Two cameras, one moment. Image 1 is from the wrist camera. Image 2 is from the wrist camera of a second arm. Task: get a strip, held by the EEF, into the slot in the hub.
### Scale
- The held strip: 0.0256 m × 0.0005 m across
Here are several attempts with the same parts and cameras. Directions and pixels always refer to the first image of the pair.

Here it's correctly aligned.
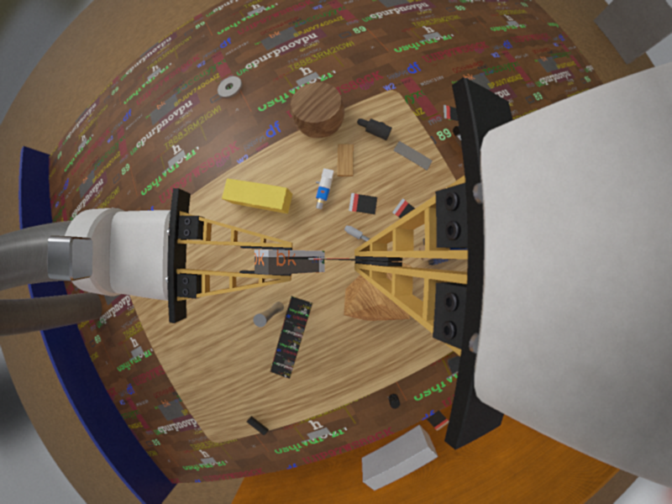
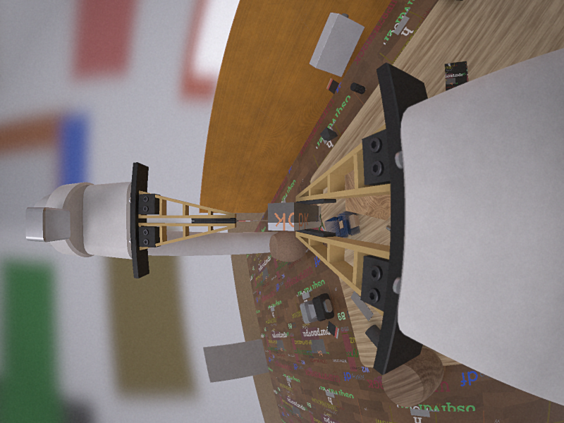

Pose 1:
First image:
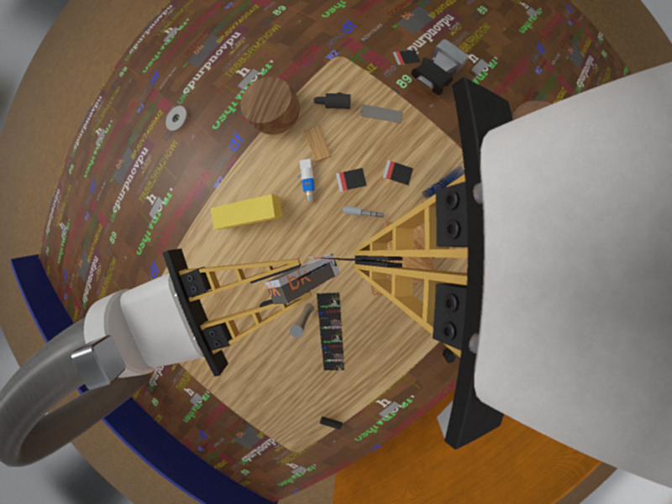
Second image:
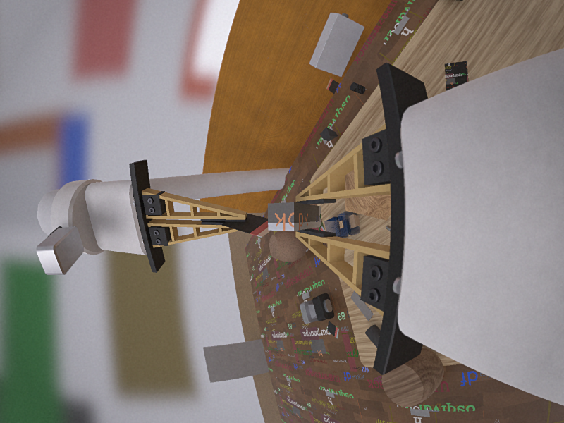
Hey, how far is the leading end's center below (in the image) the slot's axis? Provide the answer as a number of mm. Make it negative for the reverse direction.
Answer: -5.9
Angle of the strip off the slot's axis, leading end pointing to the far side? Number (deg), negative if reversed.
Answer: -2.7
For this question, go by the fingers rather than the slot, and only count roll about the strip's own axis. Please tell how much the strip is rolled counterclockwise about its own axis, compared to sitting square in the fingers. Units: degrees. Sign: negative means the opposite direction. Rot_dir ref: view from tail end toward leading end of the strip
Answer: -3.8
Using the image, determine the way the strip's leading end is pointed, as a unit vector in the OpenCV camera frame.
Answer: [-0.74, 0.00, 0.67]
